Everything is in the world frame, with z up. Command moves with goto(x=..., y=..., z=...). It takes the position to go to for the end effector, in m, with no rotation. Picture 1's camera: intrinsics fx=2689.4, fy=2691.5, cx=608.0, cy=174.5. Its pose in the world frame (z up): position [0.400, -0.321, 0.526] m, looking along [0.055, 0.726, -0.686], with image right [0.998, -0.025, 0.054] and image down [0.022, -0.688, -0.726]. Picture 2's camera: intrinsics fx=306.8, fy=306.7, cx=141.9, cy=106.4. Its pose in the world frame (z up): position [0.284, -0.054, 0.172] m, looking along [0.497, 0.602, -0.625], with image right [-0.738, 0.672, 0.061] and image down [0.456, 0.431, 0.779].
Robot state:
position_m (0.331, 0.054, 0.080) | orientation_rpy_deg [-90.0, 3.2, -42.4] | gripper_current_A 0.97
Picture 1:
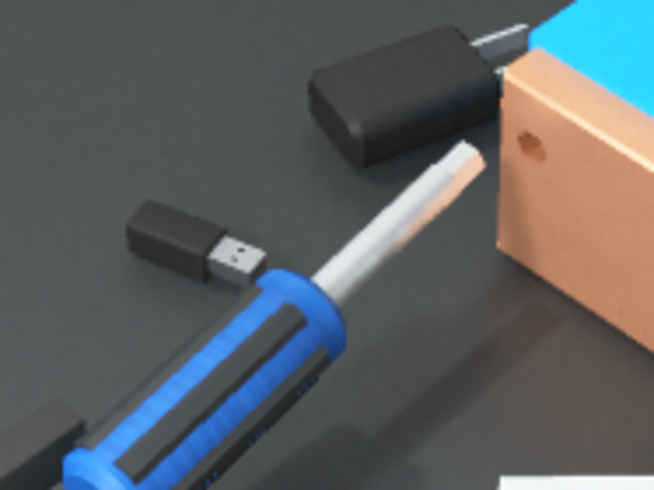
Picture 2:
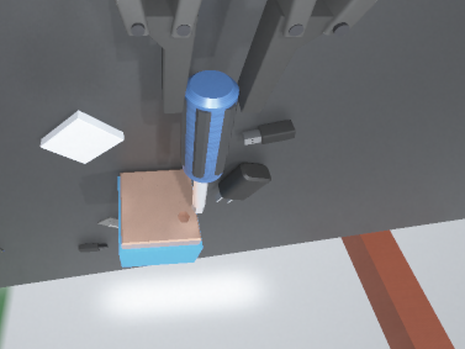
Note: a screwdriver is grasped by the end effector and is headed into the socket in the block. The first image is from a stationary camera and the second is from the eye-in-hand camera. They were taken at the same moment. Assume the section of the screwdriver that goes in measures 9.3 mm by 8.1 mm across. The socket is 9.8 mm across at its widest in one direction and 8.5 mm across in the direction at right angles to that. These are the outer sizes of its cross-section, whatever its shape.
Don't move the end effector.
goto(x=0.331, y=0.054, z=0.080)
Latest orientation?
[-90.0, 3.2, -42.4]
